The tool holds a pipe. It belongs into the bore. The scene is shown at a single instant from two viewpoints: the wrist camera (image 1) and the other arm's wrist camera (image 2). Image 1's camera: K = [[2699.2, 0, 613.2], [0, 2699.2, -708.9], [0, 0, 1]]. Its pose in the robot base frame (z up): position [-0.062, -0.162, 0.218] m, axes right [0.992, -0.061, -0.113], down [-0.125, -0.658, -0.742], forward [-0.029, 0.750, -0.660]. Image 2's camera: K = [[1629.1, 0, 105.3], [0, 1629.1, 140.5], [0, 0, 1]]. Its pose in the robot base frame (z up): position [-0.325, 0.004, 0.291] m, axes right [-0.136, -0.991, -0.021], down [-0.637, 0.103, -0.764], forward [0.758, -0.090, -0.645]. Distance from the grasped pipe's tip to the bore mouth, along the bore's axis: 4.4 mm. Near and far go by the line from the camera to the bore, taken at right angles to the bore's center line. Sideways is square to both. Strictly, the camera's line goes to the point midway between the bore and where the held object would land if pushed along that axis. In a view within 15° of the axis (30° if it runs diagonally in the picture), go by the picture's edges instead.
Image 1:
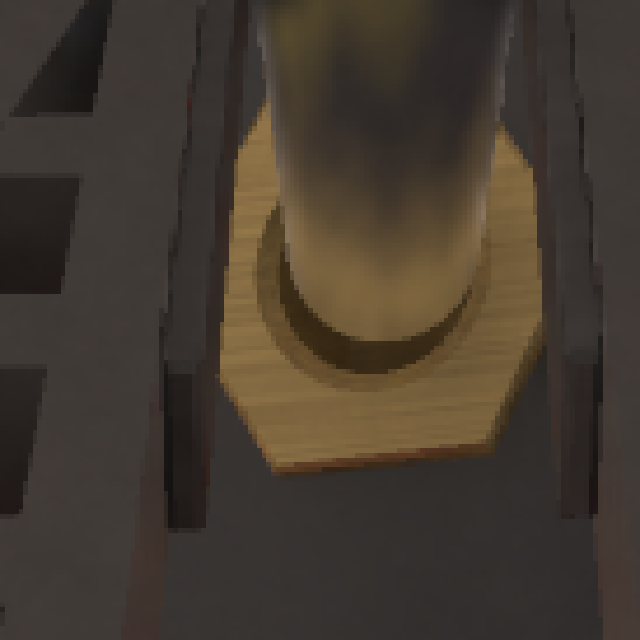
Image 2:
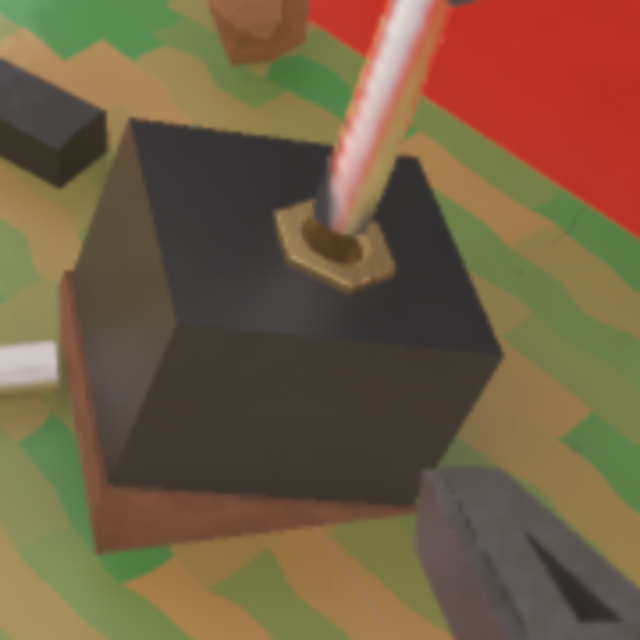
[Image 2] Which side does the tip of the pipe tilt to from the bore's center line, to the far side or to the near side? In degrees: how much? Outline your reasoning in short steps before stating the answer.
Tip at [339, 218]
30 mm back along its center line: [387, 92]
If it were straight, that would be at [394, 105]
The difference has a component of 11.3 px to the far side
At about 2.65 px/mm, that's 11.3 / 2.65 = 4.3 mm
Its tail end leans asin(4.3 / 30) = 8° that way, so its tip points to the near side
=> Near side, 8°
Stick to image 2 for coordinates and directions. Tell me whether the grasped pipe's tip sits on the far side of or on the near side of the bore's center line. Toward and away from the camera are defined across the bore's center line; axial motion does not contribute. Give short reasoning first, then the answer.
Image 2: tip at [339, 218], bore at [336, 239]
Image 1: tip at [384, 240], bore at [372, 265]
Let g be the gap along the axis, d the offset away from image 2's camera, and s the offset to the right in image 2
s ≈ -1.2 mm
In image 2 it looks 4.1 mm out along the axis: 0.81 g + 0.59 d = 4.1
In image 1 it looks 0.7 mm out along the axis: 0.26 g - 0.88 d - 0.39 s = 0.7
Solving: g = 4.3 mm, d = 1.0 mm
=> Far side
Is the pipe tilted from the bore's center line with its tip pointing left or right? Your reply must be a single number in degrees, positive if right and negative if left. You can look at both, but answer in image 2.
5
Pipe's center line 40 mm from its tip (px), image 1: [385, 59]
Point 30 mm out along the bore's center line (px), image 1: [282, 151]
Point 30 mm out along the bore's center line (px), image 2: [390, 128]
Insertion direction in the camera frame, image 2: [-0.27, 0.76, 0.59]
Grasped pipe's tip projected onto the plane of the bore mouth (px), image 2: [332, 234]
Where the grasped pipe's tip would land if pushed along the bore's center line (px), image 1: [395, 254]
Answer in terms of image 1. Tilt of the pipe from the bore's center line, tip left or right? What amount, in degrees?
Left, 9°
